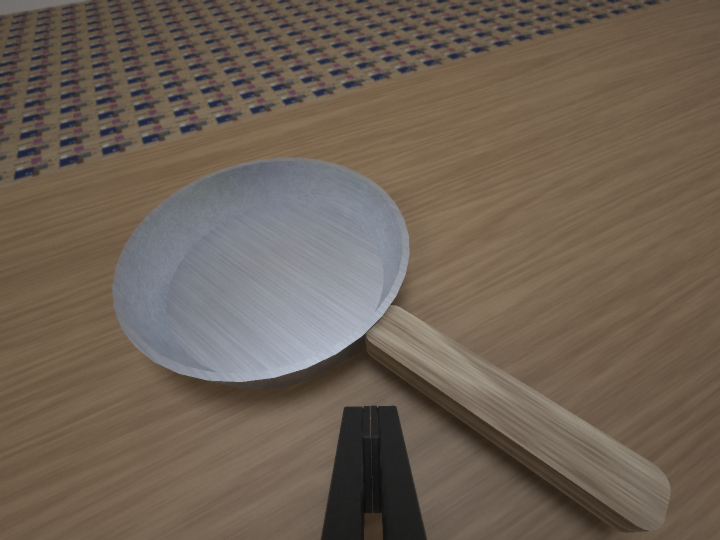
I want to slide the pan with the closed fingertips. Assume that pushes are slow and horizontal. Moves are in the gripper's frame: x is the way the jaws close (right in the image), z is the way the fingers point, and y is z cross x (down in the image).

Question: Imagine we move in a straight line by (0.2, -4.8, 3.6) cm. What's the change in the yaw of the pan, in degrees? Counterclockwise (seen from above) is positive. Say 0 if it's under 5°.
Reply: 16

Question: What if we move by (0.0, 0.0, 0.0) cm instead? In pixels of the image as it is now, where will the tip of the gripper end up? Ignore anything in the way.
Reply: (369, 436)

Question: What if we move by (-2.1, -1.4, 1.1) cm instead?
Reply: (316, 390)

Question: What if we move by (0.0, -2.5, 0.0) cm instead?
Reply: (369, 367)

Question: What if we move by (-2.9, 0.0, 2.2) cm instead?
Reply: (302, 415)

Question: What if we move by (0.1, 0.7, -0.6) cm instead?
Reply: (373, 465)

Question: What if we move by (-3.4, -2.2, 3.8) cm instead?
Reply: (298, 355)
